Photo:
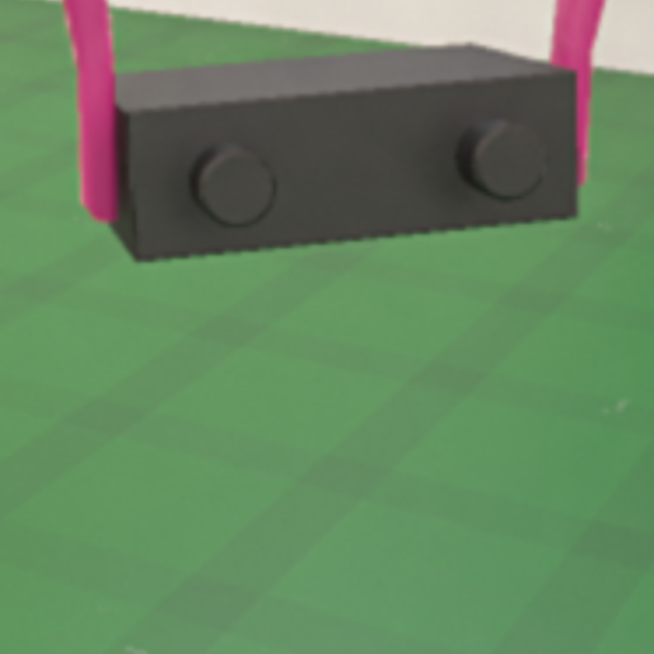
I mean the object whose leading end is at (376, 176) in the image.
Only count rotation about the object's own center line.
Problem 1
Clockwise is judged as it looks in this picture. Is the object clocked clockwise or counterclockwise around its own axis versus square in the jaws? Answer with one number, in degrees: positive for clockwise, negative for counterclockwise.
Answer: -3
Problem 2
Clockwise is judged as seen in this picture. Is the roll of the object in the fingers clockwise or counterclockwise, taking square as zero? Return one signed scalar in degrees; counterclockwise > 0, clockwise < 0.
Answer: 3
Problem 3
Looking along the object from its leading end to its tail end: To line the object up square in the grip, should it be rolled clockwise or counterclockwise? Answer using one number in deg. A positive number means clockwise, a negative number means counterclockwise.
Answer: 3
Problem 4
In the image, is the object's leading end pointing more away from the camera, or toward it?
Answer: Toward
